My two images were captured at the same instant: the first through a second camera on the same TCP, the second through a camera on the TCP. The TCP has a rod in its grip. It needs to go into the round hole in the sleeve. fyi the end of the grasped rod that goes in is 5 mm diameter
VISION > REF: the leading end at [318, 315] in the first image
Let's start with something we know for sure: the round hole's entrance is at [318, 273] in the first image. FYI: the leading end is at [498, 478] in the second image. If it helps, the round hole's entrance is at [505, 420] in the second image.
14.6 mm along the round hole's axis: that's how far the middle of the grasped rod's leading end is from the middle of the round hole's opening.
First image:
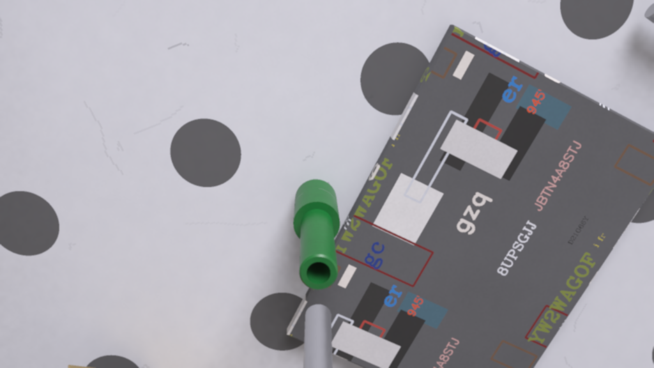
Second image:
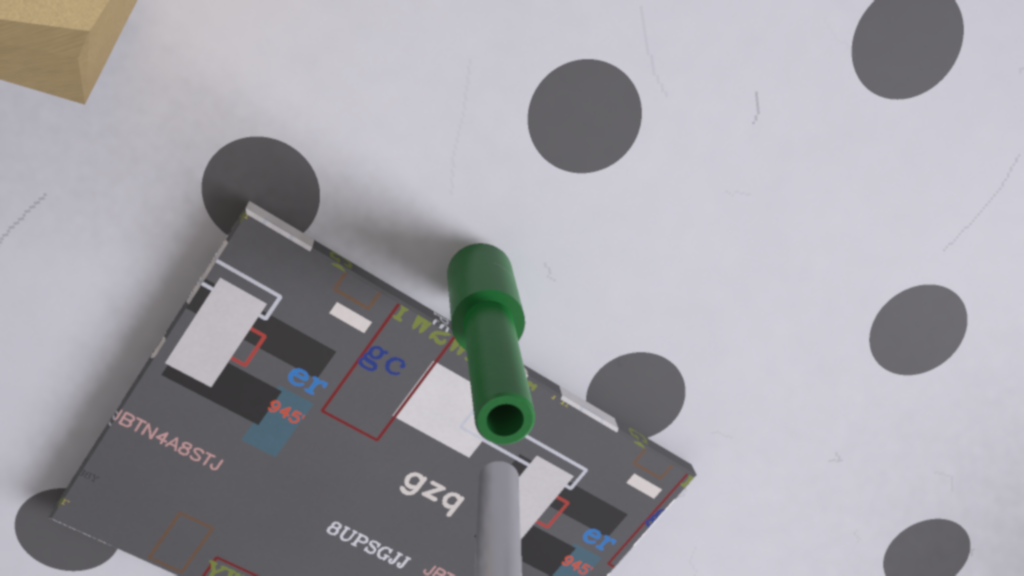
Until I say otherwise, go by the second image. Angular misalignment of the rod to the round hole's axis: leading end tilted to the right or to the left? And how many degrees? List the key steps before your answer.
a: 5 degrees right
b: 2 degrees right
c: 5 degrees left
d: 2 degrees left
Leading end at [498, 478]
10 mm back along its center line: [498, 528]
If it were straight, that would be at [506, 530]
The difference has a component of 7.3 px to the left
At about 8.87 px/mm, that's 7.3 / 8.87 = 0.8 mm
Its back end leans asin(0.8 / 10) = 5° that way, so its leading end points to the right
Answer: a

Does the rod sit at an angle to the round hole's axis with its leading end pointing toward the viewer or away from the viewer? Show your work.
If it were straight, the rod would be seen about 35° from end-on
It's seen about 33° from end-on
Its back end leans 35 - 33 = 2° toward the viewer, so its leading end points away from the viewer
Answer: Away

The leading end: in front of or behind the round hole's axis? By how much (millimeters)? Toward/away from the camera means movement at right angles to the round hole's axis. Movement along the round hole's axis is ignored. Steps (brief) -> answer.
The second image: leading end at [498, 478], round hole at [505, 420]
The first image: leading end at [318, 315], round hole at [318, 273]
Let g be the gap along the axis, d the offset away from the second image's camera, and s the offset to the right in the second image
s ≈ -2.0 mm
In the second image it looks 6.9 mm out along the axis: 0.53 g + 0.85 d + 0.01 s = 6.9
In the first image it looks -0.4 mm across the axis (right is positive): 0.97 d - 0.25 s = -0.4
Solving: g = 14.5 mm, d = -0.9 mm
Answer: In front, 0.9 mm

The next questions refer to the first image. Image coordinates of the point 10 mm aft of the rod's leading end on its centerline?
[318, 347]

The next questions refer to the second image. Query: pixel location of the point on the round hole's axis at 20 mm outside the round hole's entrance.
[520, 509]

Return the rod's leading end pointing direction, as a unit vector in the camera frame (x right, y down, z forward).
[-0.01, -0.36, 0.93]

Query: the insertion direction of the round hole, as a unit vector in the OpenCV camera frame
[-0.10, -0.39, 0.92]

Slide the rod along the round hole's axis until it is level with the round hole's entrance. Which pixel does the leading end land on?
[489, 416]

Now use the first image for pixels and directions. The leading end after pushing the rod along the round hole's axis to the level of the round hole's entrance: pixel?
[317, 282]

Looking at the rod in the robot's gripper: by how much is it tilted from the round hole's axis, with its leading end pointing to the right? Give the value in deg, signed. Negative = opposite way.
1
